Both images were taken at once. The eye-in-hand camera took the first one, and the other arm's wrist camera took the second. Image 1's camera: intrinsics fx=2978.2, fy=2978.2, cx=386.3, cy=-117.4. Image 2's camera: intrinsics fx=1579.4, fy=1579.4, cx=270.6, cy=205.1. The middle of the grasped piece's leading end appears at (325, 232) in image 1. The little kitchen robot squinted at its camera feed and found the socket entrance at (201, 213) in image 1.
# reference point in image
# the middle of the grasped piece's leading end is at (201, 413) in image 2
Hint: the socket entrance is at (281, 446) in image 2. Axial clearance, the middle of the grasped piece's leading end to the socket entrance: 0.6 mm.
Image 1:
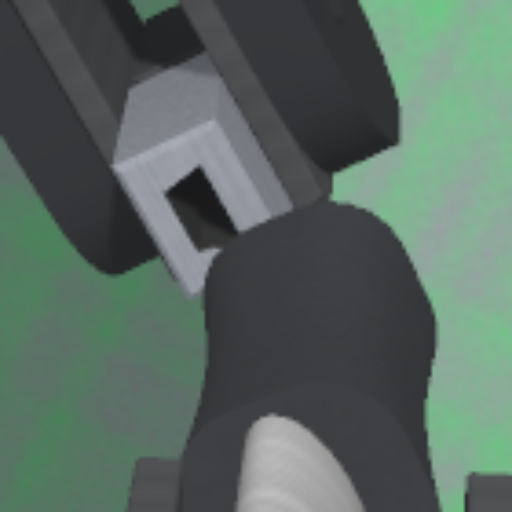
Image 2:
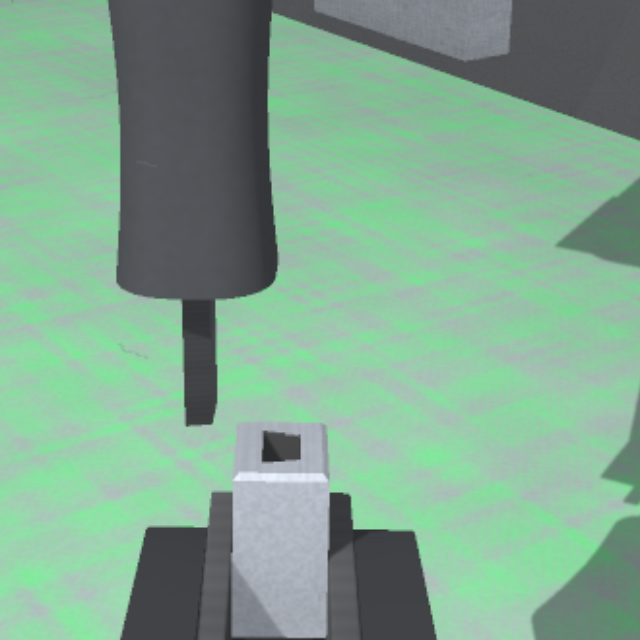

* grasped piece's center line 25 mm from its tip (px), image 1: (312, 448)
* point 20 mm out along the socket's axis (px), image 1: (174, 392)
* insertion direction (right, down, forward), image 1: [0.00, -0.31, 0.95]
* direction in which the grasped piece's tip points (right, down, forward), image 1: [0.00, -0.27, 0.96]
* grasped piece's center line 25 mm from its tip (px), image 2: (193, 51)
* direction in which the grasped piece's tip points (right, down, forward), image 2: [0.01, 0.95, 0.31]
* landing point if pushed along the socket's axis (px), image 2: (201, 422)
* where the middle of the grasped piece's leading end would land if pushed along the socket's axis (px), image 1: (325, 227)
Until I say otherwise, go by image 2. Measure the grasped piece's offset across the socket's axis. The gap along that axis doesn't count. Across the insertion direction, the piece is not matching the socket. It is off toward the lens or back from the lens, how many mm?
Back from the lens, 3.8 mm.
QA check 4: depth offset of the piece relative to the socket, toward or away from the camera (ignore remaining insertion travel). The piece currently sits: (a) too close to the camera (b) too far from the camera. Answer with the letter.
b
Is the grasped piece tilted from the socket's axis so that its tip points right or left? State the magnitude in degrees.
right, 1 degree
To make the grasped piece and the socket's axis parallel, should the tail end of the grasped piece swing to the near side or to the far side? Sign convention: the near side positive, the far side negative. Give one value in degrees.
-2
